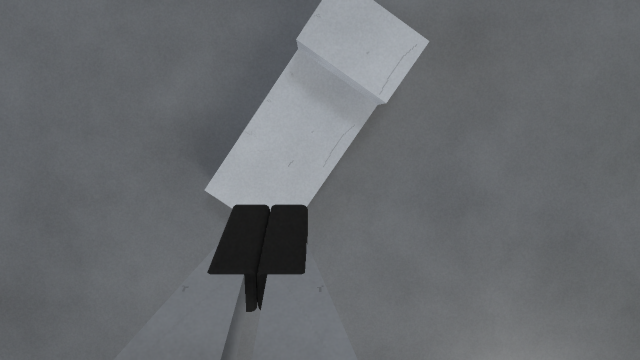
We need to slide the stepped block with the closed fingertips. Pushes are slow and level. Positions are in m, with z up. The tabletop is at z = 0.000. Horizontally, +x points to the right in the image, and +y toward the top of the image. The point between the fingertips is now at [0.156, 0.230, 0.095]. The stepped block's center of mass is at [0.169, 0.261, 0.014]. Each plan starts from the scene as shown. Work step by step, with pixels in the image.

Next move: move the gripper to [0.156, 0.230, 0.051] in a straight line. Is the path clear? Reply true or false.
Path of the gripper's tip: [270, 221] to [282, 191]
Height above the table: 0.095 m to 0.051 m
Nothing is in the way.
Answer: true

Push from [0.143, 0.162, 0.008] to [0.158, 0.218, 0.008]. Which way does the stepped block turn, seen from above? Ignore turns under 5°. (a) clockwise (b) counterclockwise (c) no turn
Center of mass: [320, 103]
Path: [260, 326] to [293, 204]
The line of the push goes through the center of mass.
That leaves almost no lever to turn it.
Answer: c
